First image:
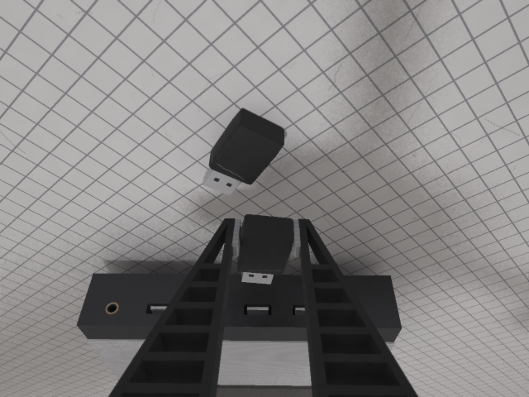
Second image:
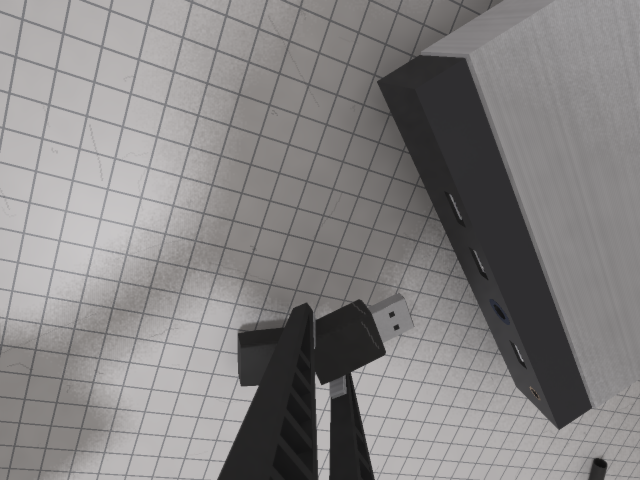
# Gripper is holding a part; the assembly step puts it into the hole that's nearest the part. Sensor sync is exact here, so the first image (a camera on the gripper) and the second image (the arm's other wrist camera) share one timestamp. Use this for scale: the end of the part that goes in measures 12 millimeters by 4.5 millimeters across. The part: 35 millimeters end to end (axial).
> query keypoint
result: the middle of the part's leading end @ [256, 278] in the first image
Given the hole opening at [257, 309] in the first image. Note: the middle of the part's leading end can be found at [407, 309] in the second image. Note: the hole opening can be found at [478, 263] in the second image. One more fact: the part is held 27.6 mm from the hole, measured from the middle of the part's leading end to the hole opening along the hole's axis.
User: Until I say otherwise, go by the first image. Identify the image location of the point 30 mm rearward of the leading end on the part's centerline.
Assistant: [267, 235]
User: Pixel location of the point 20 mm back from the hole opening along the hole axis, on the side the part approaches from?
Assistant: [256, 287]
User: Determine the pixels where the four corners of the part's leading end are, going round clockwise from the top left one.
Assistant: [241, 272], [271, 274], [271, 284], [241, 282]
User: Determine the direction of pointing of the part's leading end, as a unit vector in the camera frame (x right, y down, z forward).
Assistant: [-0.14, 0.64, 0.75]
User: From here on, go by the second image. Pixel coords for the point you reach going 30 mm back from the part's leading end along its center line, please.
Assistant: [322, 351]
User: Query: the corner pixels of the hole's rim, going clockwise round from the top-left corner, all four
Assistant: [467, 246], [476, 251], [489, 281], [480, 274]
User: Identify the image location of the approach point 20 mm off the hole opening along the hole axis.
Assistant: [426, 297]
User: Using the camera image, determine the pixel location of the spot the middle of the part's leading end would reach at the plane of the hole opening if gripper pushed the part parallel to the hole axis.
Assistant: [478, 263]
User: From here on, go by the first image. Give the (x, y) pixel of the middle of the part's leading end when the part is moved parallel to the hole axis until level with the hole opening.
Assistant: [257, 309]
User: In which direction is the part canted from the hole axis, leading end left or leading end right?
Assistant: Left
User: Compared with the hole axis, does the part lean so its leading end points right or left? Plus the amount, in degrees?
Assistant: Left, 8°
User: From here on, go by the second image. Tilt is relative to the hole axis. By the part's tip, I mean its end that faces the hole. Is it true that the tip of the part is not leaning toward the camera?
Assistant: Yes
